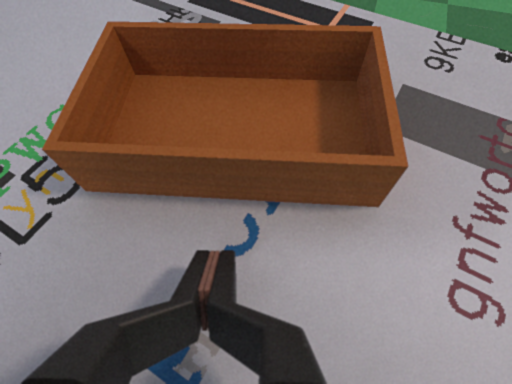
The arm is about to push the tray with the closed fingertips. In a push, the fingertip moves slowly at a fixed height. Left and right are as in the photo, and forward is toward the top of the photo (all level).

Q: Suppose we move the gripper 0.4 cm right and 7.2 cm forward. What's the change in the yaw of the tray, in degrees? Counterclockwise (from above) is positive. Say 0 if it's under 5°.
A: 0

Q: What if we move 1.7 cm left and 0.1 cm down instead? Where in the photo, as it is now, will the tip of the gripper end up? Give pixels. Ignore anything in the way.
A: [168, 269]

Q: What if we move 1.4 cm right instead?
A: [256, 268]

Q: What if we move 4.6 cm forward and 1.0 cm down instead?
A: [225, 171]

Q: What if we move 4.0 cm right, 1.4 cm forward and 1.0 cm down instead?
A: [323, 237]

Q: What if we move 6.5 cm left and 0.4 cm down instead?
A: [42, 272]
